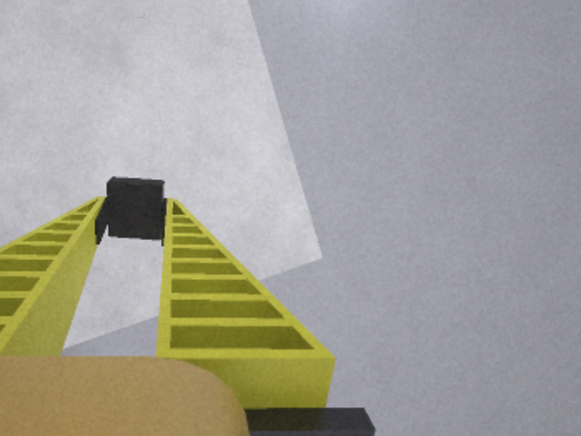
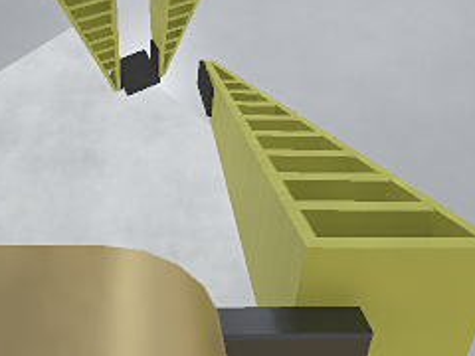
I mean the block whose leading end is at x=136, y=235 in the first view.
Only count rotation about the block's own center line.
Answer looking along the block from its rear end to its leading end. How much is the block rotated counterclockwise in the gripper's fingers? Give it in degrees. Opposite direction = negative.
-6
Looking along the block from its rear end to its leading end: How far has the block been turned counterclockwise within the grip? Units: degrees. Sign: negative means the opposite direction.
-6
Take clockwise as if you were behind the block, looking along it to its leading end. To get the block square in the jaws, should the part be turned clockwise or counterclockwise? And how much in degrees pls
6 degrees counterclockwise
